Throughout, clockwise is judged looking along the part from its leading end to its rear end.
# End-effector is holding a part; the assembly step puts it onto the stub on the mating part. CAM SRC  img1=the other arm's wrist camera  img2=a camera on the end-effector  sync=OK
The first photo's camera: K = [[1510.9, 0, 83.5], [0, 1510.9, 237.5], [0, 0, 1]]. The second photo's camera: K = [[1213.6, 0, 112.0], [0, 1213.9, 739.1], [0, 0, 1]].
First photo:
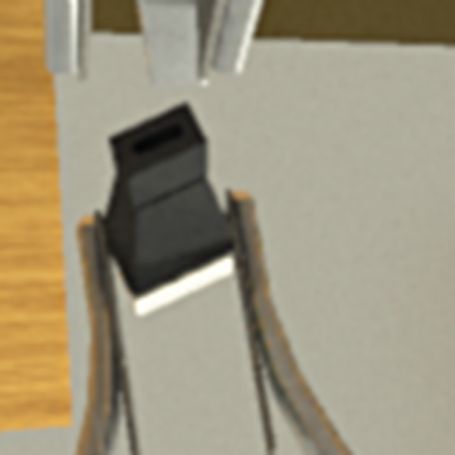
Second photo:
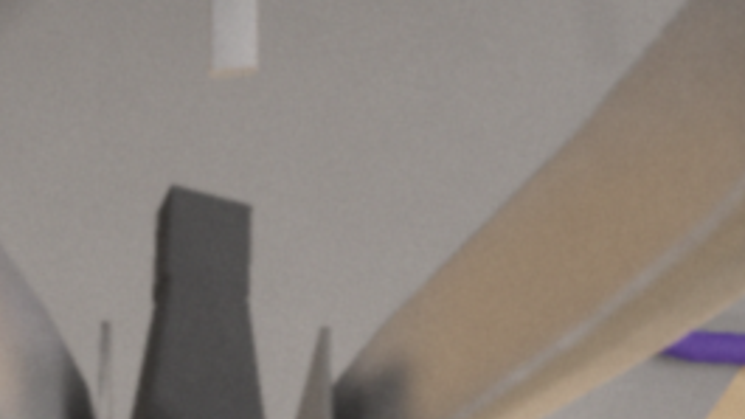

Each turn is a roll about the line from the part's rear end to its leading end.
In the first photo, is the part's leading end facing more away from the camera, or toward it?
toward
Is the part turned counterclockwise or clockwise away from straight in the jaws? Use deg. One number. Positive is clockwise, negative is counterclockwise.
-17
